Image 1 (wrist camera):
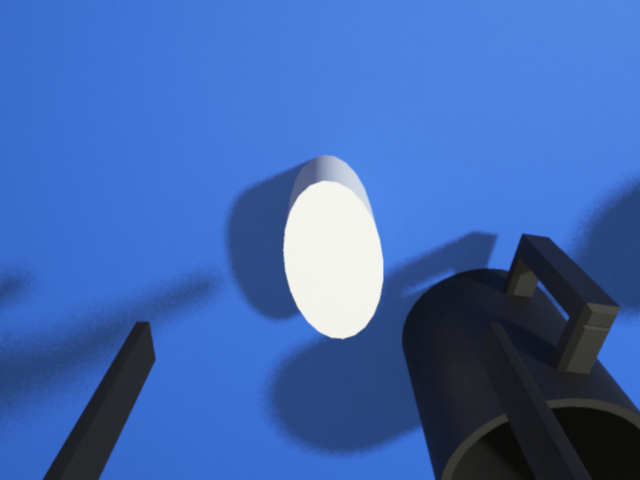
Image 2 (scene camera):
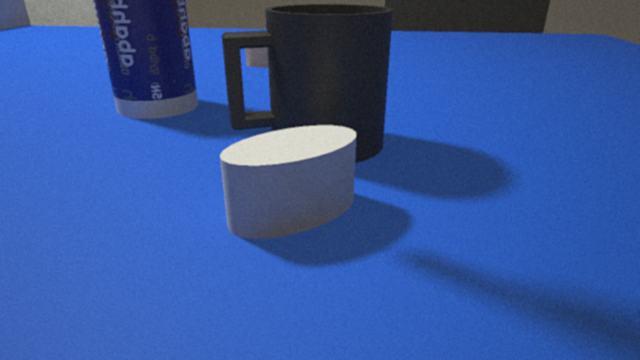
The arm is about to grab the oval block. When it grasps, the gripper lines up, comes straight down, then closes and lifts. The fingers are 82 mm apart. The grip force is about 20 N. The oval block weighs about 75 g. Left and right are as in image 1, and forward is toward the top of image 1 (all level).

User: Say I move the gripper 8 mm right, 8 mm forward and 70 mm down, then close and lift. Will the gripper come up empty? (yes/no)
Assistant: yes
